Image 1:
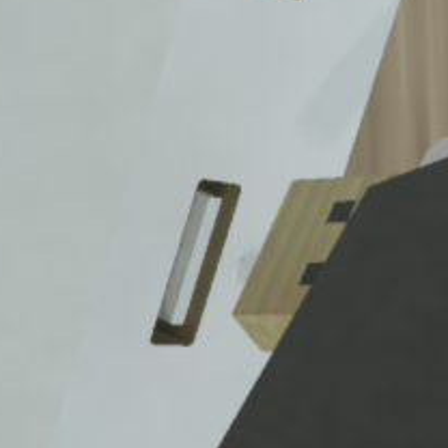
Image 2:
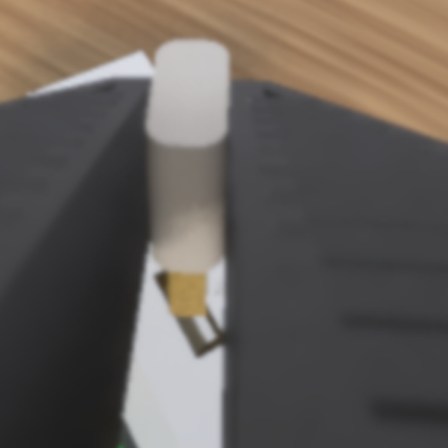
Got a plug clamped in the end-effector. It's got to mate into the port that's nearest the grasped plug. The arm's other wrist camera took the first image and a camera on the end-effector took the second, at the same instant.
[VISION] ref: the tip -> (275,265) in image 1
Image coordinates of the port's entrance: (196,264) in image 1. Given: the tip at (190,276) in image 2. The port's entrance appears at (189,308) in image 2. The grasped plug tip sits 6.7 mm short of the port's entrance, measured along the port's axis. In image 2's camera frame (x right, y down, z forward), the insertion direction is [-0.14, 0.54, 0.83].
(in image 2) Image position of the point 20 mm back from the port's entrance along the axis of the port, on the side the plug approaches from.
(221,259)
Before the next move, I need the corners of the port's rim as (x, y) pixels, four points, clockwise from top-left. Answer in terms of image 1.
(199,178), (243,184), (193,346), (148,344)
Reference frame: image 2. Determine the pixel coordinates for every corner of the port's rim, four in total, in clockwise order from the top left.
(151,275), (182,259), (228,342), (196,360)
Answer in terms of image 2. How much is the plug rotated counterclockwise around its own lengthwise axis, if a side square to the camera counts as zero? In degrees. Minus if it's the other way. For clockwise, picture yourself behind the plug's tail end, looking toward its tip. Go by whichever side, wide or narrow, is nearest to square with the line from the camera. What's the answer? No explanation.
-3
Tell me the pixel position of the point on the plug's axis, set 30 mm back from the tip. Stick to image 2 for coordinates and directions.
(189,101)
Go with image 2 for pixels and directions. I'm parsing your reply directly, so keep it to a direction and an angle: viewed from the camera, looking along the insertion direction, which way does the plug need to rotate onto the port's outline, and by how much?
counterclockwise 35°
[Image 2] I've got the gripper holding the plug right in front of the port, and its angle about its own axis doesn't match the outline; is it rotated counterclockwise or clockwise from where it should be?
It's rotated 35° clockwise from where it should be.
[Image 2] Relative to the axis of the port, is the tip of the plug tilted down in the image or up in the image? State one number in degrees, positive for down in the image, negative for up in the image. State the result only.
+19
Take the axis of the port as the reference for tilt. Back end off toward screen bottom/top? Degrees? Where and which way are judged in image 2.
Toward screen top, 19°
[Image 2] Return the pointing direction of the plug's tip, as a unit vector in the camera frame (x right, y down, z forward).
[0.03, 0.79, 0.62]
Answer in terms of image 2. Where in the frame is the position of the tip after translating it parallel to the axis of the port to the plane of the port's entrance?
(180,292)
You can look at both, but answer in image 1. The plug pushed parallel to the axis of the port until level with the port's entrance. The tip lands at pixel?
(206,232)
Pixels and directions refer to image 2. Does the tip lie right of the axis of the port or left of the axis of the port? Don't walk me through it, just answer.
Left
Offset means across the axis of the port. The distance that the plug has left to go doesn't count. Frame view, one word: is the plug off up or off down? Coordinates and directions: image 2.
up
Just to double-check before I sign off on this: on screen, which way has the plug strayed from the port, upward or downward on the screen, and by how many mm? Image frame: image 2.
Upward, 2.1 mm
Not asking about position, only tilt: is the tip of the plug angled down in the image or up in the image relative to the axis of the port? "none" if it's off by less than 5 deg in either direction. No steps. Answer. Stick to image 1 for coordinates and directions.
Down
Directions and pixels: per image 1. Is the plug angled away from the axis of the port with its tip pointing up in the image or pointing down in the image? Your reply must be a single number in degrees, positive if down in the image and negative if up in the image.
+21
